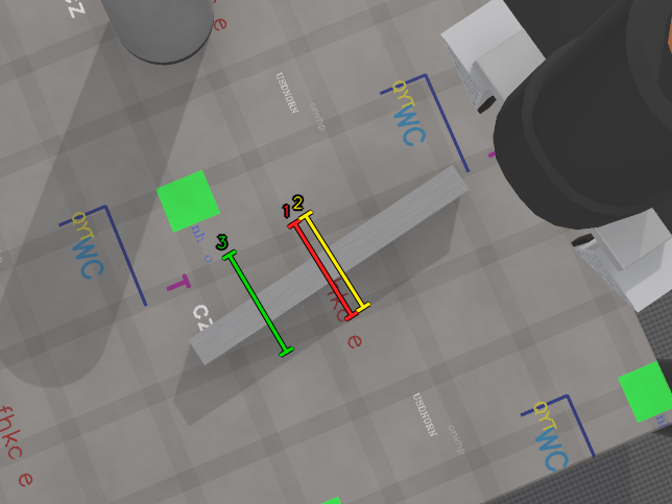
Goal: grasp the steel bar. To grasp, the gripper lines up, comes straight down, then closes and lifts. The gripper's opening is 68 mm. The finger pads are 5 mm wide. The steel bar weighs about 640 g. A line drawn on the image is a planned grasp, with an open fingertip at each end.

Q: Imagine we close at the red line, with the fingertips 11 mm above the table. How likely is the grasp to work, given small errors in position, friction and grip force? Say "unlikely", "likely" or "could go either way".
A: likely
